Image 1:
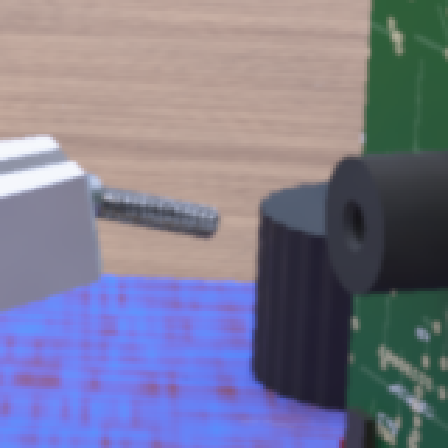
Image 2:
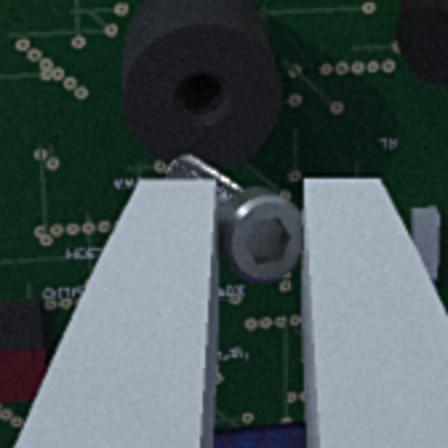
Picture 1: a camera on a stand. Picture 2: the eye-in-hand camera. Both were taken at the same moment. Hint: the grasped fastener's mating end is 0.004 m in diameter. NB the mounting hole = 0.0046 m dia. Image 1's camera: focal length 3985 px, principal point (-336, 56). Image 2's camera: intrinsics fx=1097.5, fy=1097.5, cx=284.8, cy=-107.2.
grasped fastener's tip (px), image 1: (209, 222)
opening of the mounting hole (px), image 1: (353, 225)
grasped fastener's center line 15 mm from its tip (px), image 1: (112, 204)
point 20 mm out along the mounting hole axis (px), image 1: (199, 234)
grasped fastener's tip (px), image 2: (185, 177)
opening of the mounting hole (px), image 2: (202, 98)
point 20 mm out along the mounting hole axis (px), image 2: (215, 194)
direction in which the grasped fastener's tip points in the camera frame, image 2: [-0.35, 0.04, 0.94]
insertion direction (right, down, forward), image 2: [-0.13, -0.24, 0.96]
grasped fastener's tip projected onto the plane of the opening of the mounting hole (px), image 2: (179, 94)
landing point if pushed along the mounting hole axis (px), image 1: (345, 215)
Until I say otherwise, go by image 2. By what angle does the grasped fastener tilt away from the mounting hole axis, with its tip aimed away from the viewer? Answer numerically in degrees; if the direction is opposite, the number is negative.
15
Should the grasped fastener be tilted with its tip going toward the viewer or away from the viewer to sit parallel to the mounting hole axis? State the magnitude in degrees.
toward, 15 degrees
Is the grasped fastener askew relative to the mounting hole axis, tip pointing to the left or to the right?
left
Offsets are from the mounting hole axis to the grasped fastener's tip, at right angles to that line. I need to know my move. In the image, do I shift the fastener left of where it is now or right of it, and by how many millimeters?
Right of it, 2 mm
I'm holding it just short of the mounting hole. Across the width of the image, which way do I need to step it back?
To the right.
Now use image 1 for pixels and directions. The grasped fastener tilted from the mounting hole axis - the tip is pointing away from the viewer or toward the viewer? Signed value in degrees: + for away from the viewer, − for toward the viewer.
18
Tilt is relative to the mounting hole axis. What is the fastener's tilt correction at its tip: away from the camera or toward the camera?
The tip needs 18° toward the camera.
